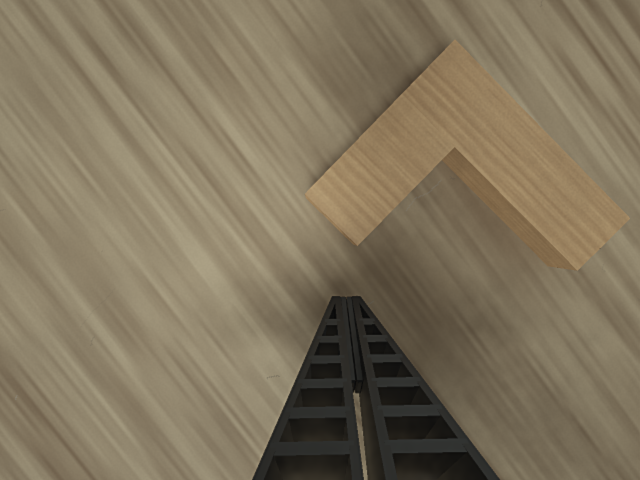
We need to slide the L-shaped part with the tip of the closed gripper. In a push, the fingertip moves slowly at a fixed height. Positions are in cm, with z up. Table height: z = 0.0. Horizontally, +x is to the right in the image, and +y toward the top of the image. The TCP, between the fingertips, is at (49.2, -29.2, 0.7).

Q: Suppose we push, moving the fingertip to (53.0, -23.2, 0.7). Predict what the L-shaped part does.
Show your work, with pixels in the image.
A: The push goes from (345, 302) to (447, 145).
In the image, it goes mostly up.
The center of mass is at (459, 165).
The push's line passes left of the center of mass.
Pushing up, left of the center of mass, turns it clockwise.
Answer: It slides, and turns clockwise by about 10° (seen from above).

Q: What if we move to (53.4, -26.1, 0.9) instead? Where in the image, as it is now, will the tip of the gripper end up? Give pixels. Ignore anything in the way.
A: (460, 221)

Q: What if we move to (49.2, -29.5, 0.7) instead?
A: (345, 311)
